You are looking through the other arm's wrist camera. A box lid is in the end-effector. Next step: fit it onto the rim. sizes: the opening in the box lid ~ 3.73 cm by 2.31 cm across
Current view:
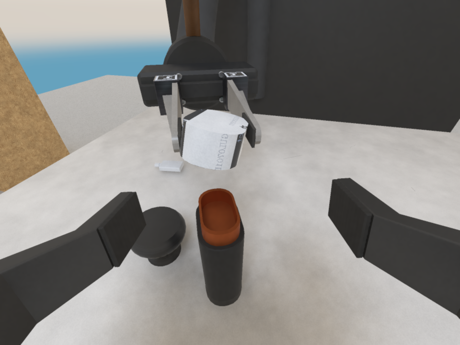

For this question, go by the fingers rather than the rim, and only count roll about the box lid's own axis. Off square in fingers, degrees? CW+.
+20.4°
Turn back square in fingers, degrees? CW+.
-20.4°
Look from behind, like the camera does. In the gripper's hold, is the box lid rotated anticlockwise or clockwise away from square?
It's rotated clockwise by 20.4 degrees.
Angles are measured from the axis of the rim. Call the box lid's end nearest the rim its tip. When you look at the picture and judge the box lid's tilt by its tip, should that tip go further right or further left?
The tip should go further right.
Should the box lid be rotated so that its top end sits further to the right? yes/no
no
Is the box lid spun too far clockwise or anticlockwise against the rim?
clockwise
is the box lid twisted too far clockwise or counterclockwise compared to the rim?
clockwise
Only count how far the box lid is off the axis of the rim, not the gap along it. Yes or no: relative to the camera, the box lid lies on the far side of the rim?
Yes
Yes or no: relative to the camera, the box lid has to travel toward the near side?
Yes
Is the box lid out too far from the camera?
Yes
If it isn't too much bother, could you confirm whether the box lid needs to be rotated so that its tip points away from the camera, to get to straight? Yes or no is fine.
Yes
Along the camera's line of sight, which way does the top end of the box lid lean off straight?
Away from the camera
